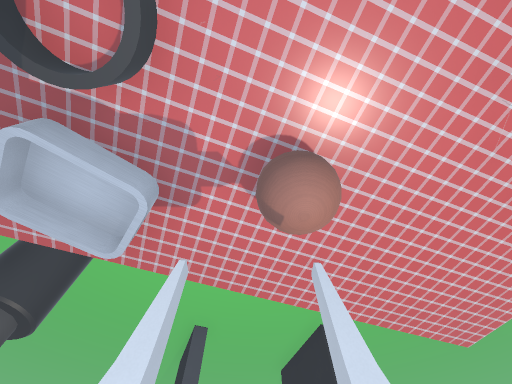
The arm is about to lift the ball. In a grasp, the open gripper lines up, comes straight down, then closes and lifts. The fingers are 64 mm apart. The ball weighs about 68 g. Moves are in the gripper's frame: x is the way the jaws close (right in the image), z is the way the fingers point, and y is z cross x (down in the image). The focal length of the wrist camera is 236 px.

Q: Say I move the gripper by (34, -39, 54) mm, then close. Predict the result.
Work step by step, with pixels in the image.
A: Open fingertips: (256, 155) and (358, 158)
Their height above the table: 38 mm
Way in: clear.
The fingers overlap it by 7 mm from their tips.
They meet a corner or a slope.
That's too steep for friction to hold.
Answer: It slips out as the fingers close.
